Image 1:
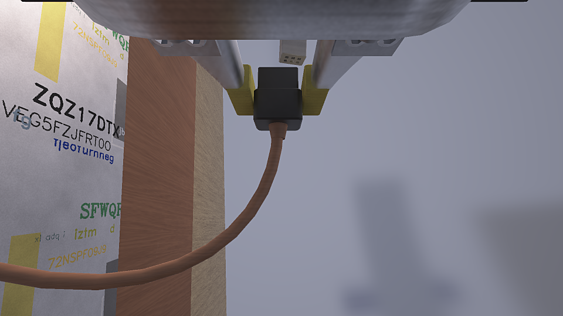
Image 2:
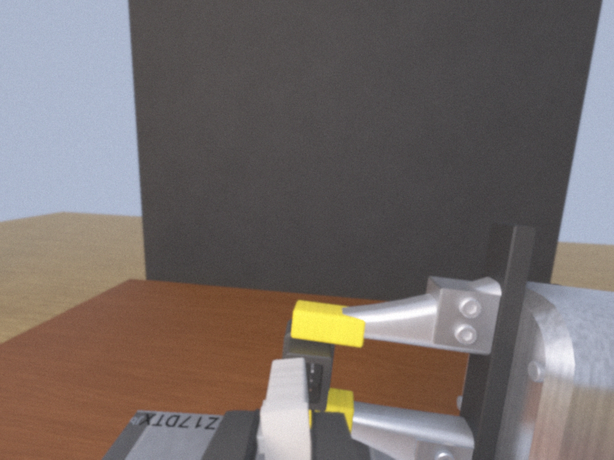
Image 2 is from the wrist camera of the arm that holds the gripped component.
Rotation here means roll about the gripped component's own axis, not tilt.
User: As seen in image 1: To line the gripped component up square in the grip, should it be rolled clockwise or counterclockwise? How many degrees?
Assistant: counterclockwise, 5 deg
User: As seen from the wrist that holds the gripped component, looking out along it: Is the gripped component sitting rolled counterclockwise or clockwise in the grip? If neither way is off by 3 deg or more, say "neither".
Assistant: counterclockwise
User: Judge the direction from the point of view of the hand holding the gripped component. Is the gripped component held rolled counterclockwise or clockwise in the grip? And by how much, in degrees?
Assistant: counterclockwise, 5 deg
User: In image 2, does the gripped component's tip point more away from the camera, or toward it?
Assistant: away
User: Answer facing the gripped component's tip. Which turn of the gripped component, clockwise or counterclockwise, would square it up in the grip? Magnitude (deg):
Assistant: counterclockwise, 5 deg
